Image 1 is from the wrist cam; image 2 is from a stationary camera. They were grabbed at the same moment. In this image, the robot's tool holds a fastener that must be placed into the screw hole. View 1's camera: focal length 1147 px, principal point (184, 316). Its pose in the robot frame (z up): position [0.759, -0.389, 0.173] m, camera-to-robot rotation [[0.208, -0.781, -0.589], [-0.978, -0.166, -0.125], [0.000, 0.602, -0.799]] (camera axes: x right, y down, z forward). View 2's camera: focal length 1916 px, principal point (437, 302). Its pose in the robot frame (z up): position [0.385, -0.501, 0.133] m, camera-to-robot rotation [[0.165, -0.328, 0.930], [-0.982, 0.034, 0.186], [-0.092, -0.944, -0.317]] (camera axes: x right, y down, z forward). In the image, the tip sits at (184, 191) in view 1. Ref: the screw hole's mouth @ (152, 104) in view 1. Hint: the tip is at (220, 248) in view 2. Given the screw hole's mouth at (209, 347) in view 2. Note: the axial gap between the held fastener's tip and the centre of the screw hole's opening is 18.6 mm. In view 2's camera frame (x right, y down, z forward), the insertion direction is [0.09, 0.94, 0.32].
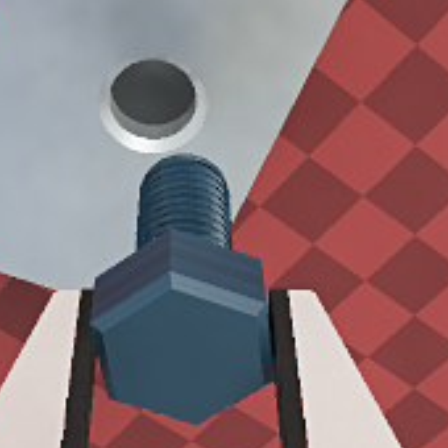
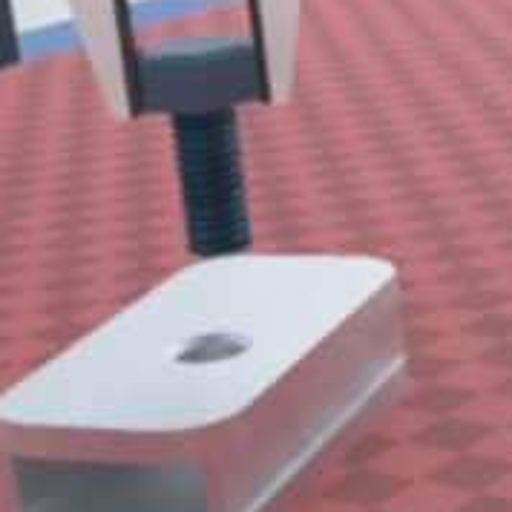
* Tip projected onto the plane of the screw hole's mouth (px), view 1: (184, 125)
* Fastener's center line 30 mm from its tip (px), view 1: (184, 331)

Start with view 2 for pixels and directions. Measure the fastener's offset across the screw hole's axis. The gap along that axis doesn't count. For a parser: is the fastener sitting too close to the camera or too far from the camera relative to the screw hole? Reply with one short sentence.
It is too close to the camera.

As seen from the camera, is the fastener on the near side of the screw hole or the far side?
near
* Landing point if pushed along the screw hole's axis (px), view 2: (234, 351)
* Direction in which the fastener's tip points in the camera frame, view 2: [0.09, 0.94, 0.32]
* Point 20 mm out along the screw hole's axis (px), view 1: (149, 175)

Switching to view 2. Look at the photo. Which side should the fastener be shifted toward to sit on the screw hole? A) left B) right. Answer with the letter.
A

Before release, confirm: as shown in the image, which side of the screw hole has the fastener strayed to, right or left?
Right
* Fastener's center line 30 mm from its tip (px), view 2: (197, 74)
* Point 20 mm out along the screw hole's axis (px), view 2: (194, 237)
